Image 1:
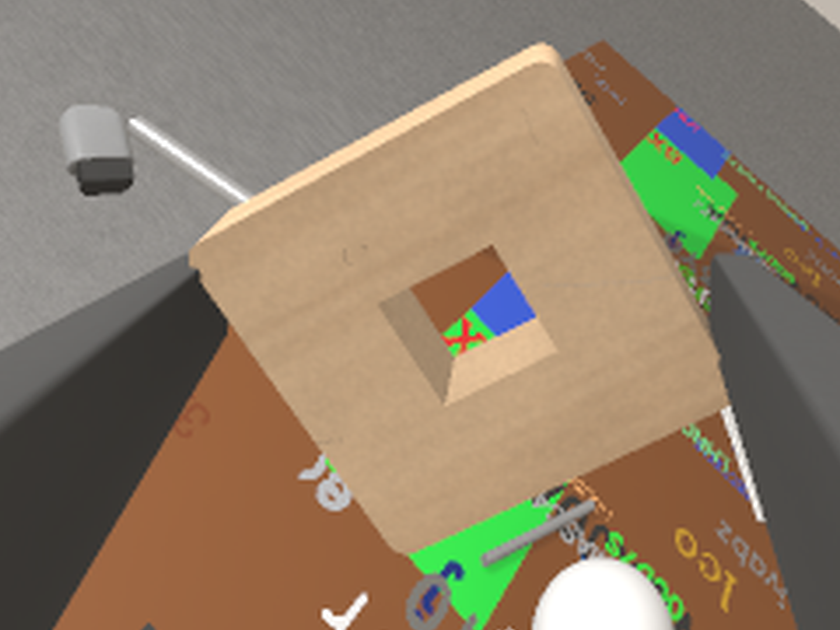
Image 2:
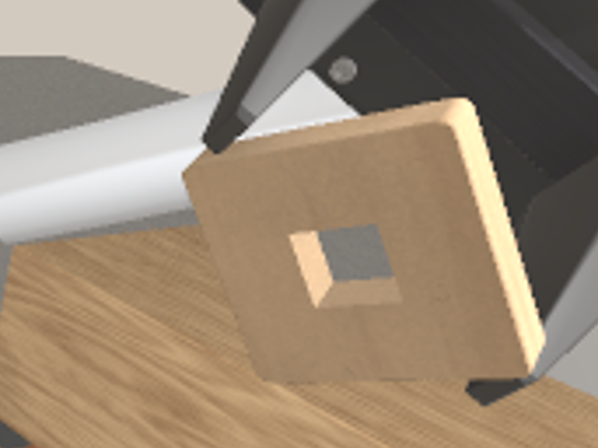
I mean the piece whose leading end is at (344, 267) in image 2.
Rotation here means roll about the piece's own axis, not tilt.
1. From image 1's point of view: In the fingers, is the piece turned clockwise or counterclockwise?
counterclockwise
